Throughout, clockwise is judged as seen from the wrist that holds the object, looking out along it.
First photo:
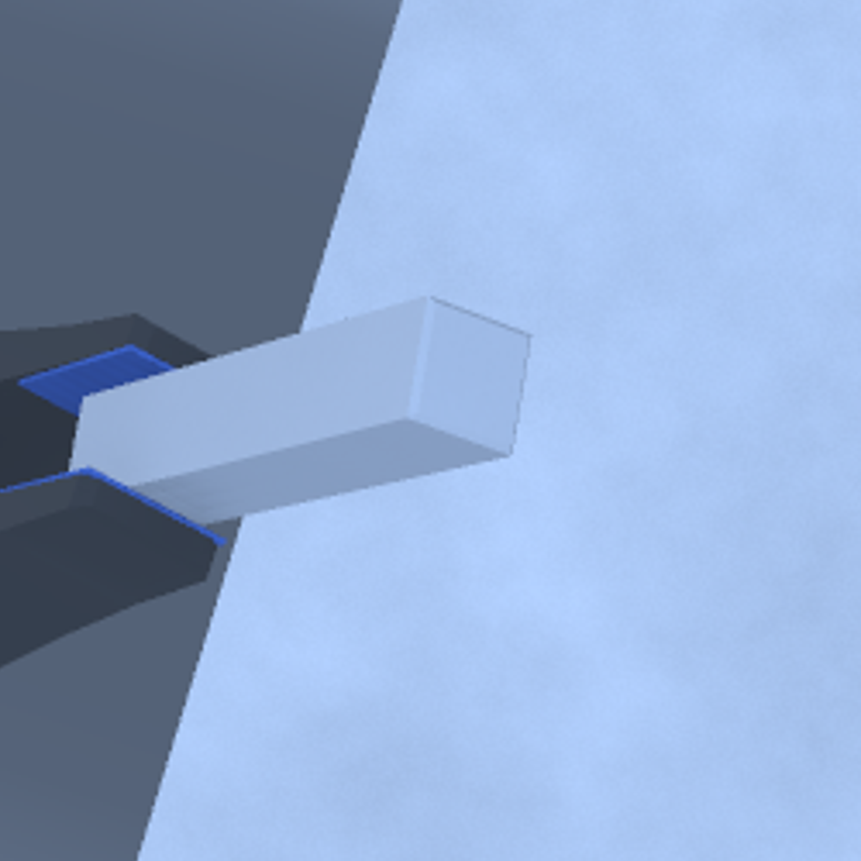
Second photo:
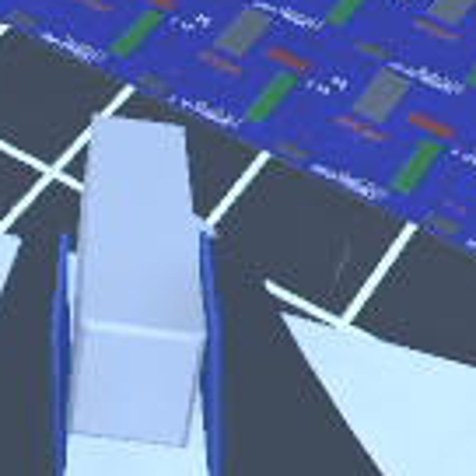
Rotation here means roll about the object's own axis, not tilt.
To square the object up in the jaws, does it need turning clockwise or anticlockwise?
anticlockwise
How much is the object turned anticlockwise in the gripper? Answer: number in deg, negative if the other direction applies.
-8.8
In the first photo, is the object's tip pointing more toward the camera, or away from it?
toward
